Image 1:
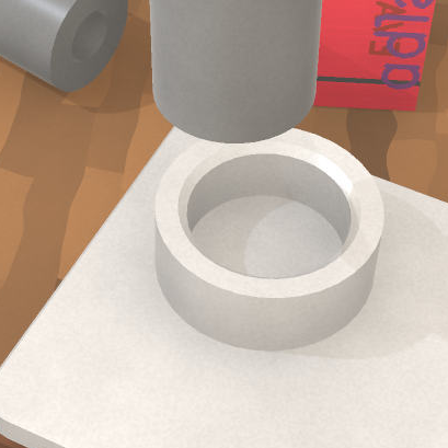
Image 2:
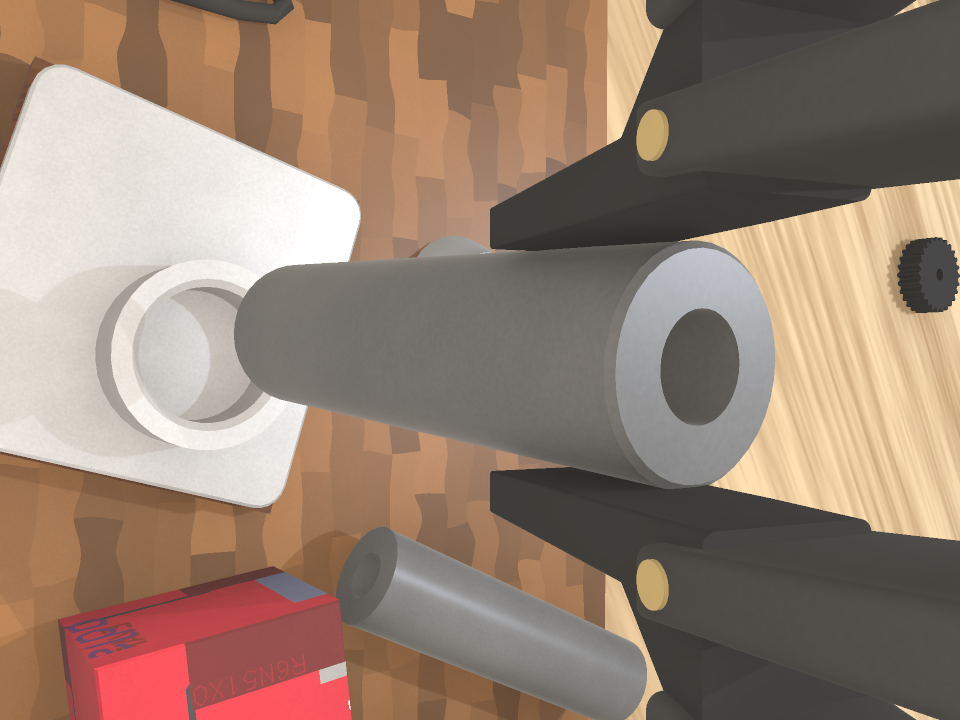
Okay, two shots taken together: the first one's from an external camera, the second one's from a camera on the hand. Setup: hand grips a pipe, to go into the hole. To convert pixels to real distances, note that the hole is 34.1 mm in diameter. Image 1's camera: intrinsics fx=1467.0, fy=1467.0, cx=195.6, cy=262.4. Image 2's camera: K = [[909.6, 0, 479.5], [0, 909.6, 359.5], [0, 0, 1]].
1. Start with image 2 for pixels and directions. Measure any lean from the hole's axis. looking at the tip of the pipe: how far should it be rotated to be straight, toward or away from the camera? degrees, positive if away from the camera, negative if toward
+1.7°
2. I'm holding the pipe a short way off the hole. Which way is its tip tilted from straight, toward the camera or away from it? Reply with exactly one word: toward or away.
toward
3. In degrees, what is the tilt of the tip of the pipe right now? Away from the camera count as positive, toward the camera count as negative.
-1.7°
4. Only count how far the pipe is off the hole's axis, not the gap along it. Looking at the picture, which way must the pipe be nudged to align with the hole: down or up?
Down
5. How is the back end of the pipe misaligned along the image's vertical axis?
Tilted down
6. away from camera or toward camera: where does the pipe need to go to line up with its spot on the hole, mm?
toward camera, 8.3 mm
